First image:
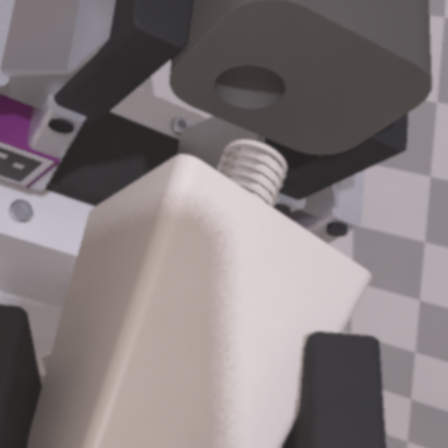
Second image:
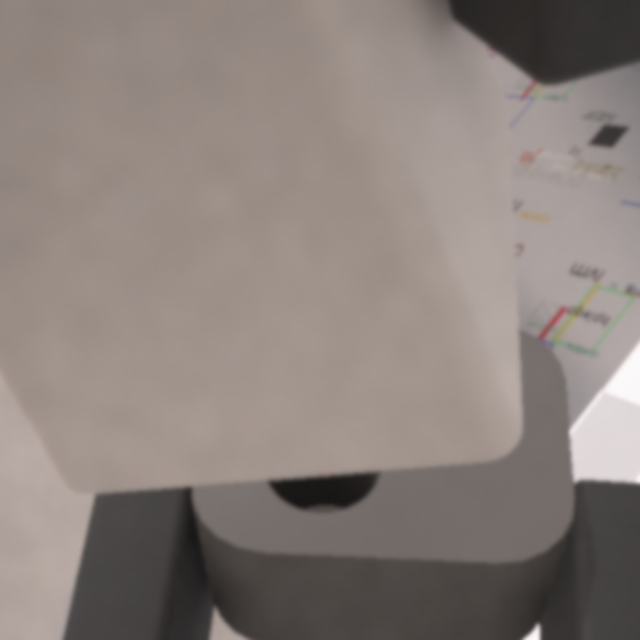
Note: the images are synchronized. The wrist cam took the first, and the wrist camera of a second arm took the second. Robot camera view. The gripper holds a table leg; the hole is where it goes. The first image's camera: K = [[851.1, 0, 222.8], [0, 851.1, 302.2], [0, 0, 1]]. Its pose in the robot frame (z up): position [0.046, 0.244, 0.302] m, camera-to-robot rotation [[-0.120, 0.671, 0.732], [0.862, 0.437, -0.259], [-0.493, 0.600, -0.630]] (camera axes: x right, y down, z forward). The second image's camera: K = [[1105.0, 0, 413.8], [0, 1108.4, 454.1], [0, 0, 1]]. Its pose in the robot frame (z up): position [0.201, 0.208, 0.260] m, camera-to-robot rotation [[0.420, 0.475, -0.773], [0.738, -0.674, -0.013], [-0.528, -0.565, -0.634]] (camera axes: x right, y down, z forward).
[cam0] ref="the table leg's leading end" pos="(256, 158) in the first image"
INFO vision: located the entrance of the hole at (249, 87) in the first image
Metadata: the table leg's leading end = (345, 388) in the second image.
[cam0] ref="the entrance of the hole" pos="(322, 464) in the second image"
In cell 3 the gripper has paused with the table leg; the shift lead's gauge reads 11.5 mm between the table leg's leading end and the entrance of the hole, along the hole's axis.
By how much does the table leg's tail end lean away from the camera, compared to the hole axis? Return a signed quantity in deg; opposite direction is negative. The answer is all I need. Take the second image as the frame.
-7.6
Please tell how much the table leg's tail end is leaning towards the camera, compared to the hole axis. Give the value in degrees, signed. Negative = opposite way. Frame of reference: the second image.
7.6
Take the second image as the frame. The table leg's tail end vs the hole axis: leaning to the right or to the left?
Left
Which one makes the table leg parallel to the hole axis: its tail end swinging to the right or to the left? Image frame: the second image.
Right
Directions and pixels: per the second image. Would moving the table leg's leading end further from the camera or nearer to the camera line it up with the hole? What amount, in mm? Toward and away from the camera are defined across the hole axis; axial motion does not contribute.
0.4 mm further
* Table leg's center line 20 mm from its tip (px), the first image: (211, 274)
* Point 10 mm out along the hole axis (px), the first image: (246, 144)
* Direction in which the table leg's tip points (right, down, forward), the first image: [0.33, -0.87, 0.35]
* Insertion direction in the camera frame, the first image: [0.06, -0.93, 0.37]
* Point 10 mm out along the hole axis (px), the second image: (321, 395)
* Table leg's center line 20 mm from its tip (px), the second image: (274, 237)
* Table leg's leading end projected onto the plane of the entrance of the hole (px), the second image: (345, 467)
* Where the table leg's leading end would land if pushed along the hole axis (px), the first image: (260, 93)
